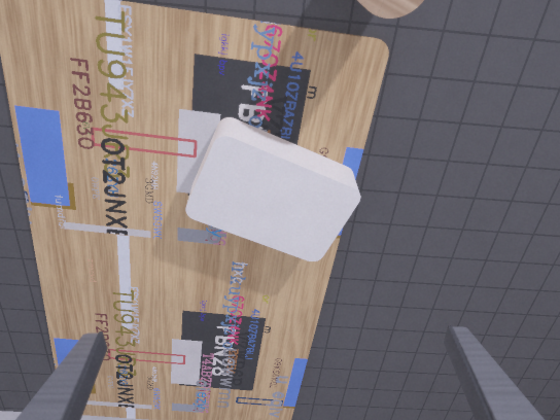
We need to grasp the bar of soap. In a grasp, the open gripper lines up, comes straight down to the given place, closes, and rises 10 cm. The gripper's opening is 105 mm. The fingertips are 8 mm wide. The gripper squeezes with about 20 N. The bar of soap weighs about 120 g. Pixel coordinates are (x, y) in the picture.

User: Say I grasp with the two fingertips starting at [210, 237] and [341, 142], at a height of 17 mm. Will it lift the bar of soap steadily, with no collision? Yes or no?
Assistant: Yes
